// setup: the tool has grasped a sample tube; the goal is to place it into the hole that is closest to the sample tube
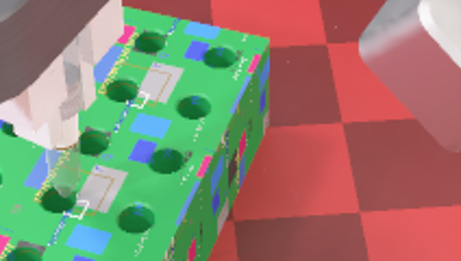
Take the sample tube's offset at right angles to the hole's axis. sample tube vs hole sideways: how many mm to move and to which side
2.1 mm, left
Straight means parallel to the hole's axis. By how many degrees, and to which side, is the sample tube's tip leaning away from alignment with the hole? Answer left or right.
3 degrees, left
